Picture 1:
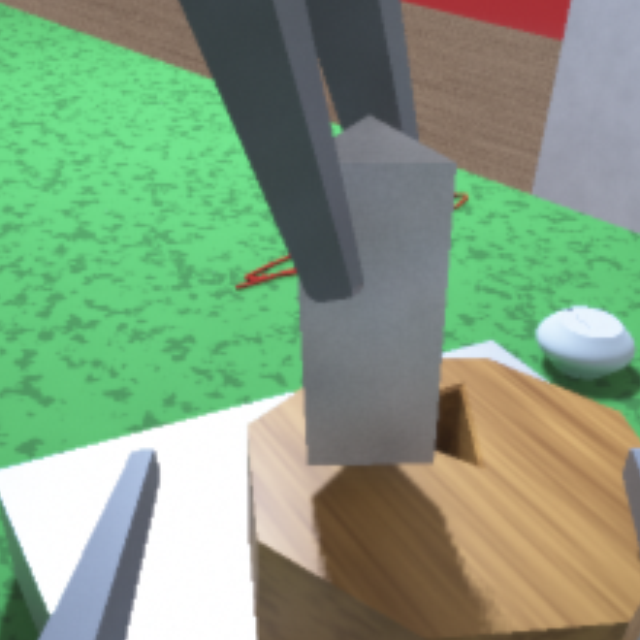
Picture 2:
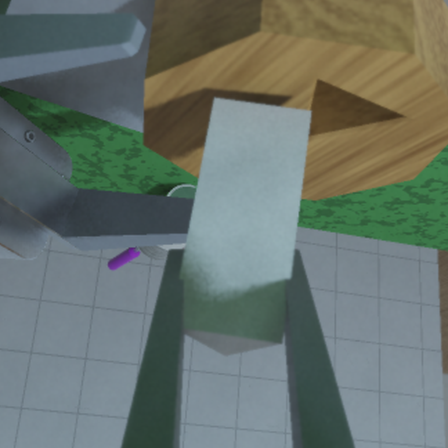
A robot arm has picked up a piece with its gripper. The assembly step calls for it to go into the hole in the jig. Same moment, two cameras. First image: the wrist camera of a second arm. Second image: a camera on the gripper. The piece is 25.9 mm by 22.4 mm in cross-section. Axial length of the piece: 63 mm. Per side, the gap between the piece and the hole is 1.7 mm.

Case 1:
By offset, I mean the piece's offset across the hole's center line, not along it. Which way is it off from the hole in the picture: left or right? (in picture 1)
Left
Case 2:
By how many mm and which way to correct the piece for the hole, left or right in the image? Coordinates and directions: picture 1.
13 mm right
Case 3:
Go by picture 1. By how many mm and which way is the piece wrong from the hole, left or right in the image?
13 mm left
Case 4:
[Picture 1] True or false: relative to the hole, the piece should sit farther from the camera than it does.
True
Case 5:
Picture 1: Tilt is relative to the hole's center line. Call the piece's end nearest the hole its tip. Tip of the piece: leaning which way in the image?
Right
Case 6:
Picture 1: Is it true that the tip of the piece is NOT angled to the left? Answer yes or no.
yes
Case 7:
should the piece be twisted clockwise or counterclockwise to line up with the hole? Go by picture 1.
clockwise
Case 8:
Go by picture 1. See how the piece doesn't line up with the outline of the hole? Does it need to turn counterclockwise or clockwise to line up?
clockwise
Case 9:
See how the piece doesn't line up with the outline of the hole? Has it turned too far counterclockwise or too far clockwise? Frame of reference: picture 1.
counterclockwise
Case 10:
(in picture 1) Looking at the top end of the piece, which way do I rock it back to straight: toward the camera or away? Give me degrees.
Away from the camera, 4°
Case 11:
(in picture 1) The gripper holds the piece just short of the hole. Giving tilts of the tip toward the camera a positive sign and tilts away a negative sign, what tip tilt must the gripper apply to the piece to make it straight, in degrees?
+4°
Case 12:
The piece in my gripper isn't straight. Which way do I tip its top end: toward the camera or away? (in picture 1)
Away from the camera.
